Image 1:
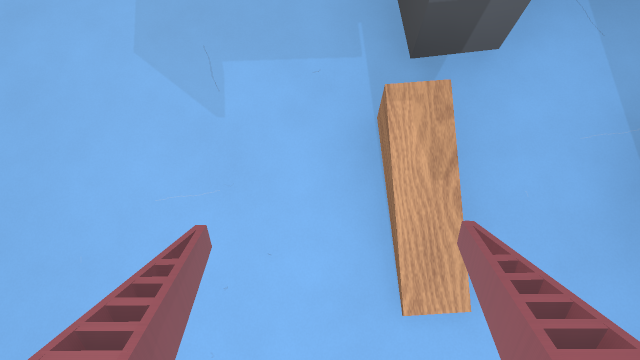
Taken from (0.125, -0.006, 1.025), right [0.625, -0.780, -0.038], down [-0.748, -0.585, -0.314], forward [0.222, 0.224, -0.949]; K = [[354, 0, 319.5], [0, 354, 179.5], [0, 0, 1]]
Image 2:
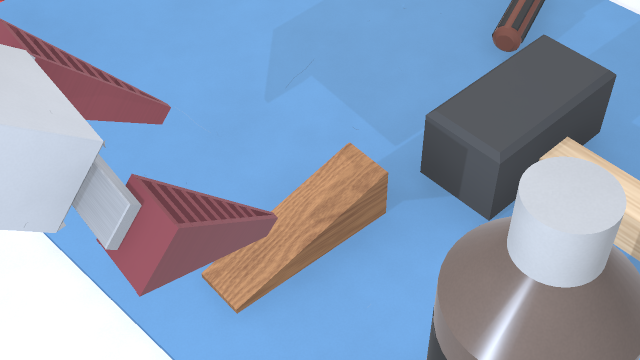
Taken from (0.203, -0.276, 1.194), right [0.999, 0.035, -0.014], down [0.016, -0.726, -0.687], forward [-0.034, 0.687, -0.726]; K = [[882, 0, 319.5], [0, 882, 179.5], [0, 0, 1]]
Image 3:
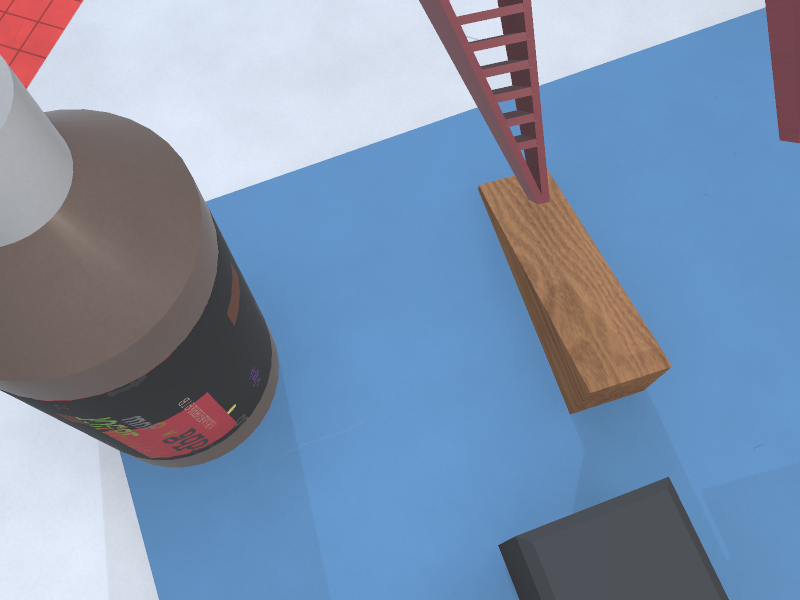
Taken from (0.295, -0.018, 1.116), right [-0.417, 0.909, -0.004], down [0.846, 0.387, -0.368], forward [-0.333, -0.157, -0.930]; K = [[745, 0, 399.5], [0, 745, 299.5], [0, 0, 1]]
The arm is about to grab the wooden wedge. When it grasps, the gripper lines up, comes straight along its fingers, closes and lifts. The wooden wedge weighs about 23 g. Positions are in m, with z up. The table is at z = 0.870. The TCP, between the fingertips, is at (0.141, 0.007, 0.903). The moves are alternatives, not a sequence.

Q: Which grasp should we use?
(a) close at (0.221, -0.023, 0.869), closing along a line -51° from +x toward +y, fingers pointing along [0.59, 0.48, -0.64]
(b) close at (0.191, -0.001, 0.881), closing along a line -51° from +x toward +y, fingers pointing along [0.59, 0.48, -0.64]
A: (b)
